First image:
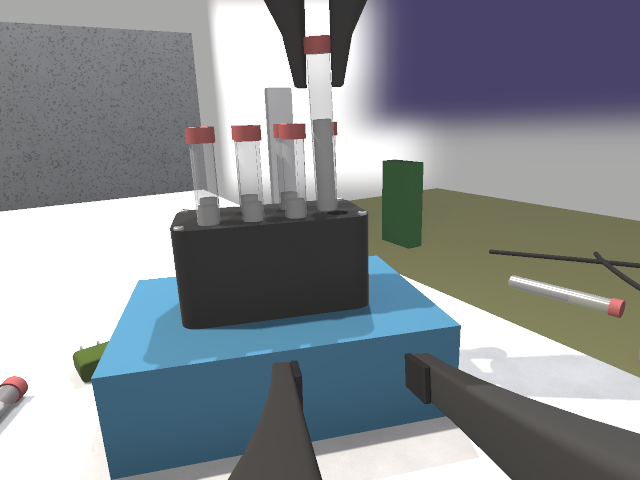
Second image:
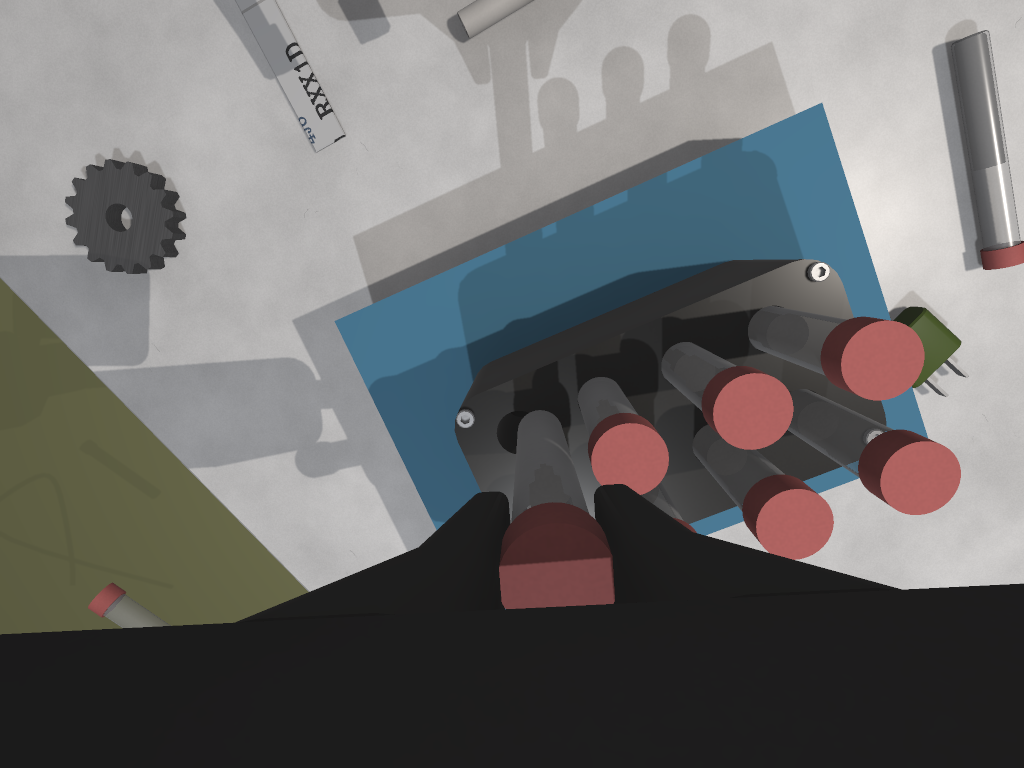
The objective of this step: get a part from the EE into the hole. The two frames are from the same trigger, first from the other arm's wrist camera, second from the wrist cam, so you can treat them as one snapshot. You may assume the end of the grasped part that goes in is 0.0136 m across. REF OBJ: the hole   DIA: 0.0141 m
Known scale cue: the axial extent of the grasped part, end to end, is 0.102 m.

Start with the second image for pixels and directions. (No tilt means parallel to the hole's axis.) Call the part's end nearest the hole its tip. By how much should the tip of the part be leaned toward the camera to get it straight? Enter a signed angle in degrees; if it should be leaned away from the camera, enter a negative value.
5°

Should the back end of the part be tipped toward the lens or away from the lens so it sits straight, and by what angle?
Away from the lens, 5°

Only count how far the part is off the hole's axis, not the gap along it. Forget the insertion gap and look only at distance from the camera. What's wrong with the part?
Too close to the camera.

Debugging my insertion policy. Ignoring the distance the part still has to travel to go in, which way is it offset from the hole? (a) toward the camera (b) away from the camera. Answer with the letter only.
a

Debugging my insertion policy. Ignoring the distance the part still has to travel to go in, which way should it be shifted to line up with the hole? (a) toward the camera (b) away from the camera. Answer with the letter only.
b

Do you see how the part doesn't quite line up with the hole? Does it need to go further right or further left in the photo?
It needs to go further left.

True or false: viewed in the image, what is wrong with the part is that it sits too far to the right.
True
